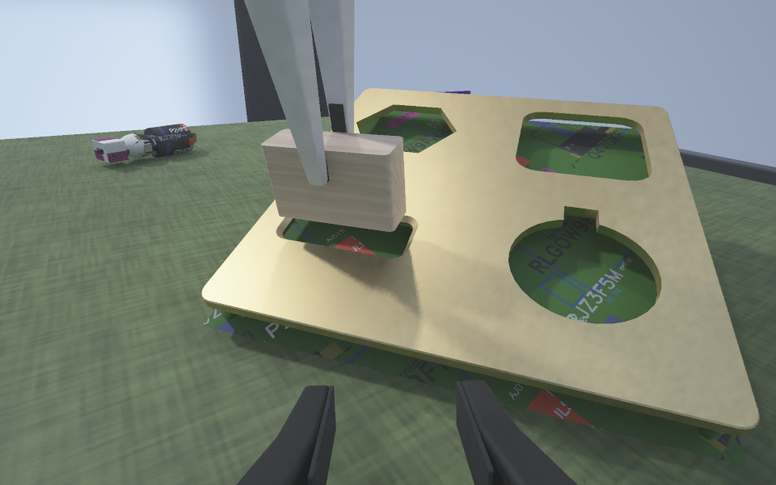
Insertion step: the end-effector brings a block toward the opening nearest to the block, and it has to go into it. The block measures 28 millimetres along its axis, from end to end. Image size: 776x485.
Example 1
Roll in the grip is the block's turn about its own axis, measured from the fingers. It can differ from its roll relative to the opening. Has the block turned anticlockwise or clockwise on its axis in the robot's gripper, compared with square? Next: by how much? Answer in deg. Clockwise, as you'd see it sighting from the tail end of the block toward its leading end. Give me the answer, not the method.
0°
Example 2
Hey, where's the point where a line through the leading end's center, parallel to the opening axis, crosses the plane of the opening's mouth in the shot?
(345, 232)
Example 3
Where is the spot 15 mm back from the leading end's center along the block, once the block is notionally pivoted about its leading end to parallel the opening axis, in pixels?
(335, 179)
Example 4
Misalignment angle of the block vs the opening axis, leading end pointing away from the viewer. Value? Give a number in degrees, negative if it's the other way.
-8
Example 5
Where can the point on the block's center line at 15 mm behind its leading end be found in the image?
(336, 175)
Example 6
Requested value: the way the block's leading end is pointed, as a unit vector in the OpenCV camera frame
[0.07, 0.82, 0.57]
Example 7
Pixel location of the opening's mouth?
(346, 227)
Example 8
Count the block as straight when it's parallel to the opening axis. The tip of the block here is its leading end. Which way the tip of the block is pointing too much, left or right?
It points too much to the left.
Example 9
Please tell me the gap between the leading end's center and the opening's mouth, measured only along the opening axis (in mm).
10
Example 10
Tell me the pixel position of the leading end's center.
(341, 212)
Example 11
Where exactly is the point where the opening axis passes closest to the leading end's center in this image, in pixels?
(342, 207)
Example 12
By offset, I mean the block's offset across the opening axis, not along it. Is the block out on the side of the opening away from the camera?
No
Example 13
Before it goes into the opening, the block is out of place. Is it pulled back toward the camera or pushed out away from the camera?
Pulled back
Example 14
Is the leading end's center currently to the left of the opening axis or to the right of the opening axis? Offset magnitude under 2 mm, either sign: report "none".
none
